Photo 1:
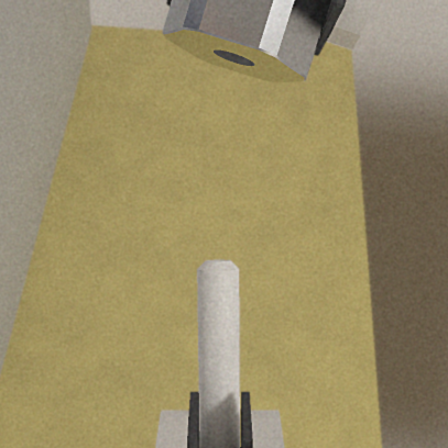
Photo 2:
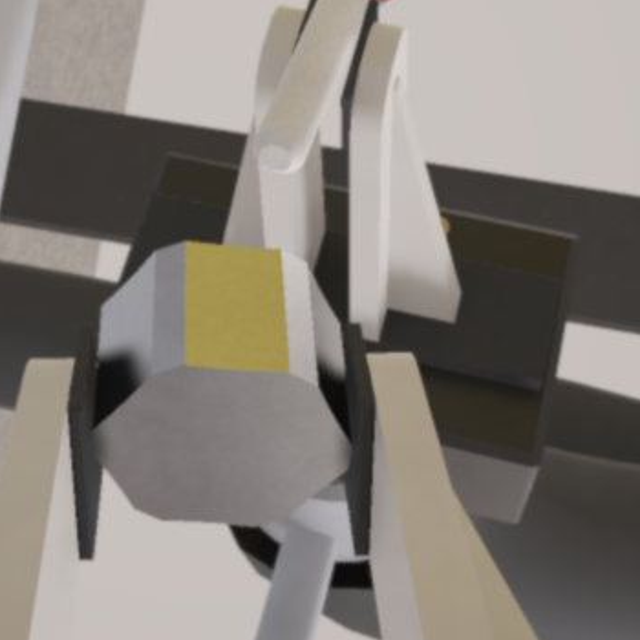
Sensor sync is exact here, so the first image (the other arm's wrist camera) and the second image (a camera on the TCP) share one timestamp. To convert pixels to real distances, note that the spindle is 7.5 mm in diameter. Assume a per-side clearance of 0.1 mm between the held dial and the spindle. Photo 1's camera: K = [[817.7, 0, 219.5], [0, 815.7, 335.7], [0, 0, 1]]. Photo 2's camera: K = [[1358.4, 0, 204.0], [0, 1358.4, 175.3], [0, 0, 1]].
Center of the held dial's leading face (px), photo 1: (234, 58)
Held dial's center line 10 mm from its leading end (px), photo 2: (220, 391)
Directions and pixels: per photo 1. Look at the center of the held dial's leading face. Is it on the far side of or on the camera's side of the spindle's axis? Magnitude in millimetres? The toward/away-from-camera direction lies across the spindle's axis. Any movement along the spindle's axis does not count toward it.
5.5 mm to the far side
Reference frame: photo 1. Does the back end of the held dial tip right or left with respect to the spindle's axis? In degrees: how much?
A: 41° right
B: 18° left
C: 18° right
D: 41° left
C
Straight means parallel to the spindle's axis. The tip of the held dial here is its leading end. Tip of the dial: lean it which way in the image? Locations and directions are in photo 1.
Right
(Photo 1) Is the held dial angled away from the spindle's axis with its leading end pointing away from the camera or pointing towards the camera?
Towards
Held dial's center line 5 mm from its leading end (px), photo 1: (242, 30)
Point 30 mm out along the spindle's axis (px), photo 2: (207, 314)
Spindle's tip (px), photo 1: (217, 260)
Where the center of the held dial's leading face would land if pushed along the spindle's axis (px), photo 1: (235, 258)
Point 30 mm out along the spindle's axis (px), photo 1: (216, 87)
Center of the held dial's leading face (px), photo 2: (219, 324)
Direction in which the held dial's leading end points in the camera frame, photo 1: [-0.30, 0.95, 0.13]
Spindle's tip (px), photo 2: (275, 158)
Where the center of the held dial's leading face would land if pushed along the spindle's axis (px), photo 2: (300, 131)
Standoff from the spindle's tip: 35.8 mm
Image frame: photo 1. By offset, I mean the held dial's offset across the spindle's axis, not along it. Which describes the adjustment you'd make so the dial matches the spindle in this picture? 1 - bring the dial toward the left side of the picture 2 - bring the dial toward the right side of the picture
1
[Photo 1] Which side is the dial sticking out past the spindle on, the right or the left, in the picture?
right
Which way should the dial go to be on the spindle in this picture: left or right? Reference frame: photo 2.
left
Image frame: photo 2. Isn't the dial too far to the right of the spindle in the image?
Yes
